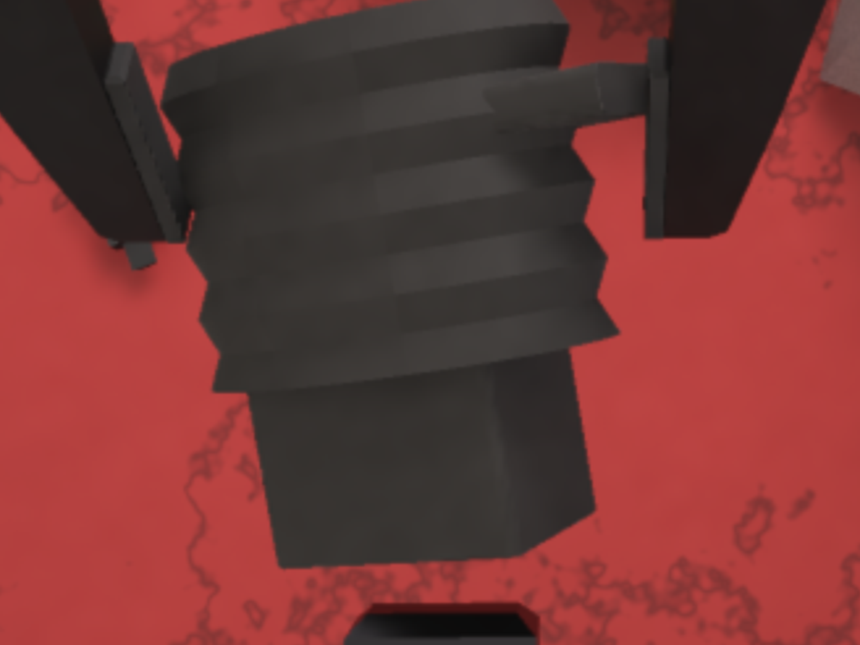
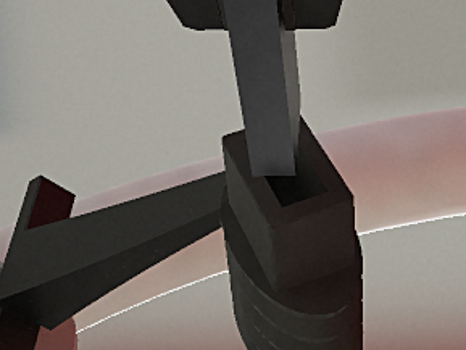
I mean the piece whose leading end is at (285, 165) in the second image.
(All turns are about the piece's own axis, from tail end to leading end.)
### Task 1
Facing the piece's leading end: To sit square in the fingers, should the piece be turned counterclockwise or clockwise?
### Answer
clockwise

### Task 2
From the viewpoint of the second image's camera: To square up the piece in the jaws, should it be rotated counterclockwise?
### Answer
no

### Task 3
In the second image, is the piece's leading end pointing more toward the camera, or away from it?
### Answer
toward

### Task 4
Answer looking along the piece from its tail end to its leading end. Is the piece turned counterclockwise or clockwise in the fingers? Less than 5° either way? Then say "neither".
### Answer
clockwise
